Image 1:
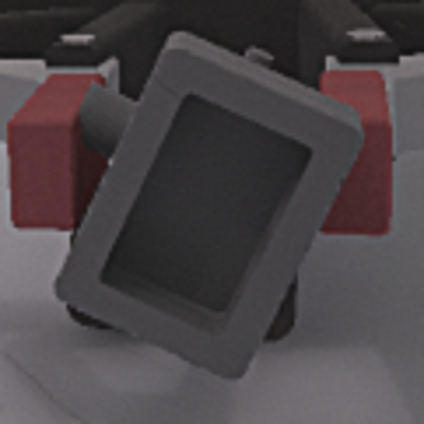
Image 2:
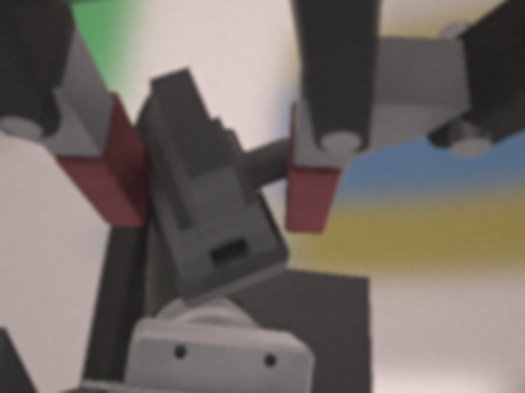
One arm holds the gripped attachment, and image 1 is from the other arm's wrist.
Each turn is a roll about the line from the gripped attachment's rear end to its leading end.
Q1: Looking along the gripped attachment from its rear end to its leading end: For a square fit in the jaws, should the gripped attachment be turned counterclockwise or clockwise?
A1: clockwise
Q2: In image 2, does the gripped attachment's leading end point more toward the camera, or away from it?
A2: away
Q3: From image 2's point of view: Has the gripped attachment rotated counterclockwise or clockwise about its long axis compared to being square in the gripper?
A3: counterclockwise
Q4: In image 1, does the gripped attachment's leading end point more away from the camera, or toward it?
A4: toward
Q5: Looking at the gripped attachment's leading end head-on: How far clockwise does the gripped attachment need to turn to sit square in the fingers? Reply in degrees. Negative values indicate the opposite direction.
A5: -26
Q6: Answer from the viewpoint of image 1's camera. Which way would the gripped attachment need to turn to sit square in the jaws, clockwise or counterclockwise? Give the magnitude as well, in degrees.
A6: 26 degrees counterclockwise
